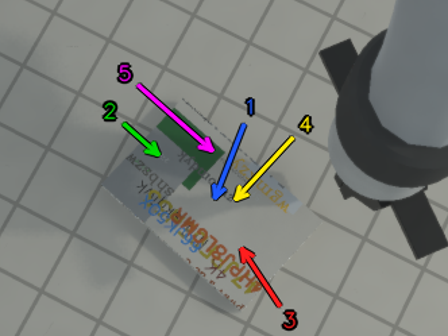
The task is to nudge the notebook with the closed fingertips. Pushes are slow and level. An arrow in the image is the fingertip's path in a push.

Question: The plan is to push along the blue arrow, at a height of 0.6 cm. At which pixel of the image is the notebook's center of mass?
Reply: [211, 204]

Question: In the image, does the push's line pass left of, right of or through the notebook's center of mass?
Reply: Through it

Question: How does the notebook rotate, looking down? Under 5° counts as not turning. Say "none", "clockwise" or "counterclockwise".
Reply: none
